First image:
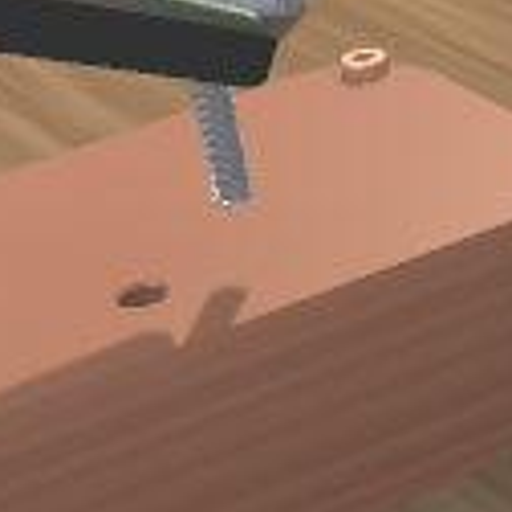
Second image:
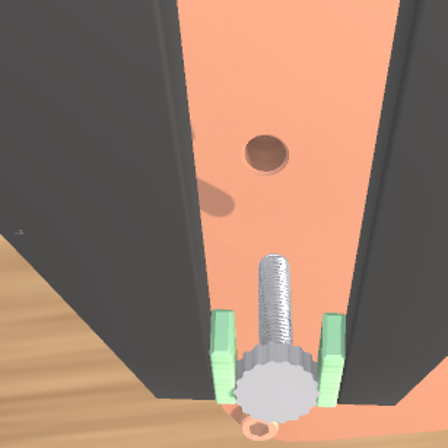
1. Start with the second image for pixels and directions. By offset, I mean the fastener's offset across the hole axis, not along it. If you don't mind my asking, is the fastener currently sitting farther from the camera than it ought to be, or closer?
farther

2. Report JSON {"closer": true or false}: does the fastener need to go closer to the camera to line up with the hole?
{"closer": true}

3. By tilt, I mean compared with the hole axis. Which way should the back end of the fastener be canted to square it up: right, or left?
It should be canted left.

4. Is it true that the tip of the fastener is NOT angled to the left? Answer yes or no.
no

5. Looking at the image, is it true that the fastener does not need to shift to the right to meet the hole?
Yes
